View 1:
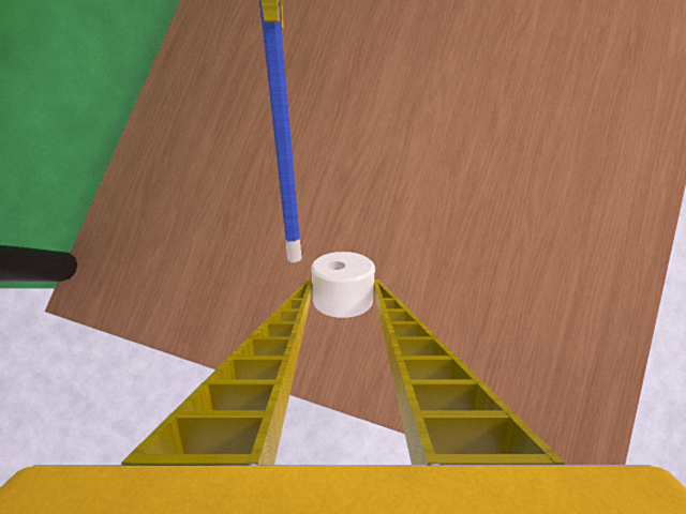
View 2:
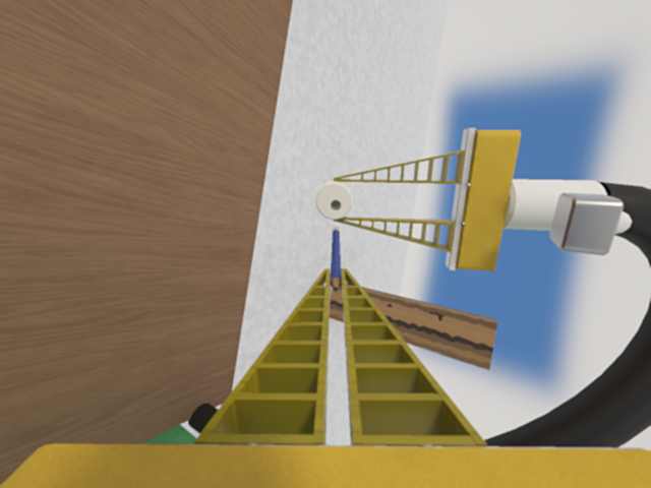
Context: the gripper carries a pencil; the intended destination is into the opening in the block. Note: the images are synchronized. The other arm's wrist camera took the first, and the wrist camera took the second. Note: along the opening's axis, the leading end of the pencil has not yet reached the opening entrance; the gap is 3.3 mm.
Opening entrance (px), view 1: (336, 265)
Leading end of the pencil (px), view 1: (294, 260)
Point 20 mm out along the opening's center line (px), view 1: (336, 231)
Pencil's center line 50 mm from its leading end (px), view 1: (285, 165)
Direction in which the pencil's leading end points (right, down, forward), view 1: [0.02, 0.90, 0.43]
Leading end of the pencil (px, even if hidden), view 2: (335, 229)
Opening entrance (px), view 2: (335, 205)
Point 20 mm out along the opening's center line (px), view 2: (335, 209)
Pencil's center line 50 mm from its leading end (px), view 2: (335, 246)
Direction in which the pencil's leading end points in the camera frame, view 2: [0.04, -0.31, 0.95]
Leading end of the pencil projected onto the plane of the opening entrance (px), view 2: (335, 228)
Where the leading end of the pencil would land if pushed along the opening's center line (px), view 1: (295, 265)
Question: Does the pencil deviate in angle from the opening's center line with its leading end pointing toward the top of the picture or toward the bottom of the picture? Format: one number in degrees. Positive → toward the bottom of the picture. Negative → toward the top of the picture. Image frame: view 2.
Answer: -1
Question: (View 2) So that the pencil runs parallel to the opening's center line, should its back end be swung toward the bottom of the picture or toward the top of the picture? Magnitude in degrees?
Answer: Up, 1 degree
